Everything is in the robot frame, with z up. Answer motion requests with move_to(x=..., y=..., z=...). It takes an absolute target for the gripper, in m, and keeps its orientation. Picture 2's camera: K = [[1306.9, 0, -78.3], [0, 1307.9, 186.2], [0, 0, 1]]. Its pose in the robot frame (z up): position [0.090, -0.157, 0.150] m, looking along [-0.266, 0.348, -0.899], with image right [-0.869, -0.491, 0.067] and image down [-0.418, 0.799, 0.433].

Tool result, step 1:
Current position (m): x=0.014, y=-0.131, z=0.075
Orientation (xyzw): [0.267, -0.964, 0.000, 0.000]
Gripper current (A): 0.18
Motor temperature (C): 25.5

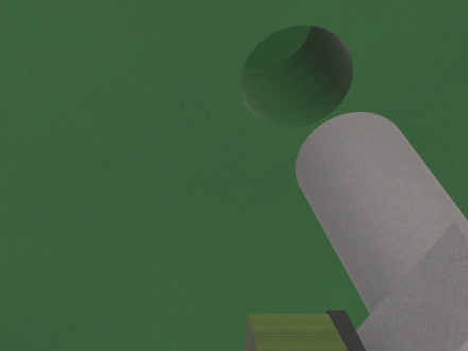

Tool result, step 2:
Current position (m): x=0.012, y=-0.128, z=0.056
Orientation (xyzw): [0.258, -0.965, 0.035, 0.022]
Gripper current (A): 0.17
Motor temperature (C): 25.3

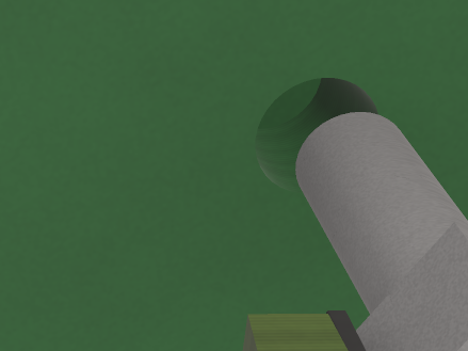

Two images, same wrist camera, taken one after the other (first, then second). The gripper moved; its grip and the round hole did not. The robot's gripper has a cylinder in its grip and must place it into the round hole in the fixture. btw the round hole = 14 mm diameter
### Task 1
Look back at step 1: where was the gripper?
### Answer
x=0.014, y=-0.131, z=0.075
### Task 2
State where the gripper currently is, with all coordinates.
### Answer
x=0.012, y=-0.128, z=0.056
